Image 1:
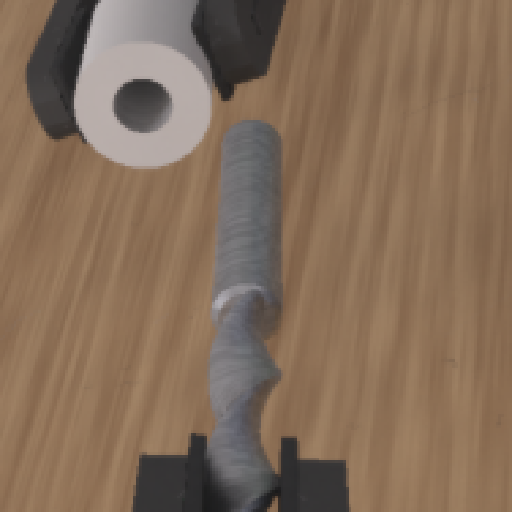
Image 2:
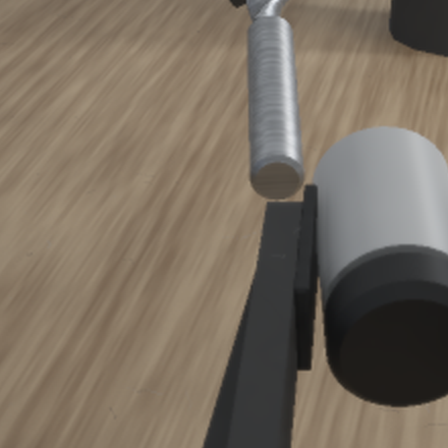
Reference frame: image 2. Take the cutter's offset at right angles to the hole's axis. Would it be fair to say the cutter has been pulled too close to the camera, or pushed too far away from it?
pushed

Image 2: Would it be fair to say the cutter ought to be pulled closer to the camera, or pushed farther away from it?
pulled

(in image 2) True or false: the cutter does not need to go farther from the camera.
True

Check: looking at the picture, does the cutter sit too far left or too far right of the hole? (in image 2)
Too far left

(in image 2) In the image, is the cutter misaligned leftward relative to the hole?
Yes
